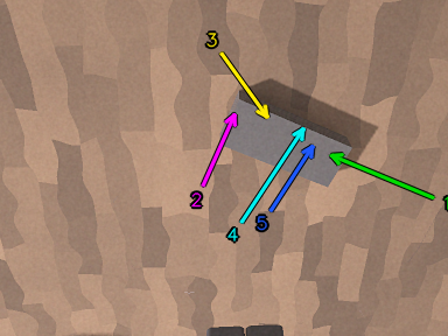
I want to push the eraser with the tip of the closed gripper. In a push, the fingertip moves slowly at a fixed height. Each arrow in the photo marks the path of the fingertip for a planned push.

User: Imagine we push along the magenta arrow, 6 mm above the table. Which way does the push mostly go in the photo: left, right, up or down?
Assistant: up

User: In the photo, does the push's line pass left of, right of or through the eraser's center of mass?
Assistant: Left of it

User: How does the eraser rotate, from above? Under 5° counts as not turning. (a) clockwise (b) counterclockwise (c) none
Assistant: a
